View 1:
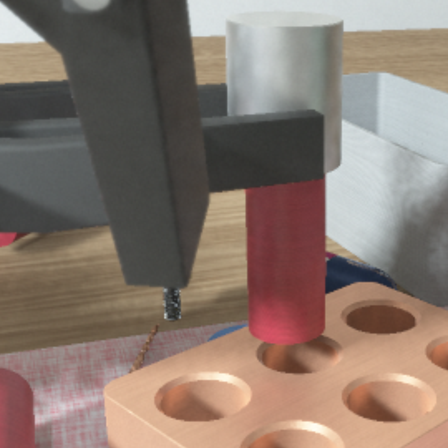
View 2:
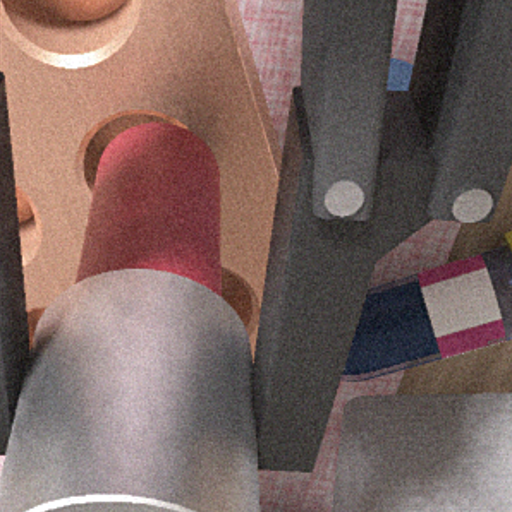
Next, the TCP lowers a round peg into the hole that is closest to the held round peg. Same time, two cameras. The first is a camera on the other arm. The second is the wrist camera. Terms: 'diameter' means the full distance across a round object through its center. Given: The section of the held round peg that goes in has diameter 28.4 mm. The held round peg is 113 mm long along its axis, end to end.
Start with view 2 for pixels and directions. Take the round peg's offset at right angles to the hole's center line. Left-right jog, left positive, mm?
4.2 mm
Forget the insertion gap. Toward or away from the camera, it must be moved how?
Away from the camera
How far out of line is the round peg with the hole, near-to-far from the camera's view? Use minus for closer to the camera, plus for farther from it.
-3.8 mm
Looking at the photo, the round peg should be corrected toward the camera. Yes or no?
No
